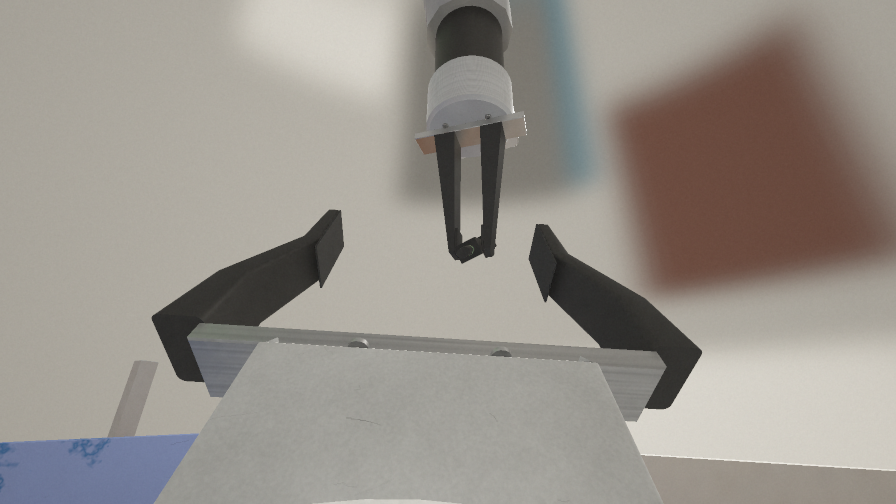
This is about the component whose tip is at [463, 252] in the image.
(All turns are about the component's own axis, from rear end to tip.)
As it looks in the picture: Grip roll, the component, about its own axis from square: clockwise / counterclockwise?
counterclockwise
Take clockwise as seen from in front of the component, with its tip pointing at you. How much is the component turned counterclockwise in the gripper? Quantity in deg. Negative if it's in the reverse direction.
+21
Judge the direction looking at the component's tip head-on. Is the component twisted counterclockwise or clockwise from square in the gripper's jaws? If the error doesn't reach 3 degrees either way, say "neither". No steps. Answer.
counterclockwise
